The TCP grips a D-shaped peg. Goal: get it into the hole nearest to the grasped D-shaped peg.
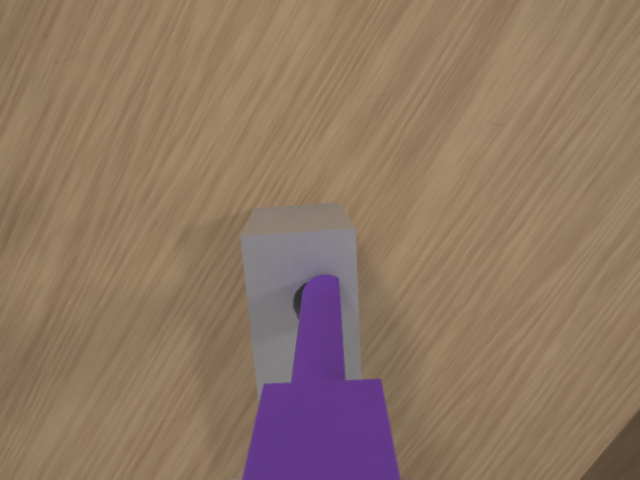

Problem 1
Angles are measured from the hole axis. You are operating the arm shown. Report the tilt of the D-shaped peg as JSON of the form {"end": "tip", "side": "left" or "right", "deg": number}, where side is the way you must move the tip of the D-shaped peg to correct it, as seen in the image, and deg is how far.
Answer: {"end": "tip", "side": "left", "deg": 5}
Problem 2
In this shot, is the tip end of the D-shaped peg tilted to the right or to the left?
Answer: It's tilted to the right.
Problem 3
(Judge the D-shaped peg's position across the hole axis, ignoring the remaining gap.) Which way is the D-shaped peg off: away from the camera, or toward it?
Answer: toward
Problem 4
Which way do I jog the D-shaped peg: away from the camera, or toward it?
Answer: away
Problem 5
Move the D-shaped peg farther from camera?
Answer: Yes
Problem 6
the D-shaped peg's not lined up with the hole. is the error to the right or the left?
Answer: to the right
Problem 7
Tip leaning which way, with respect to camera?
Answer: Toward the camera.
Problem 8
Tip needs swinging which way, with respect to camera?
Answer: Away from the camera.
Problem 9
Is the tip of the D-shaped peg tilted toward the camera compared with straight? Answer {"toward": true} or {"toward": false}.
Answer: {"toward": true}
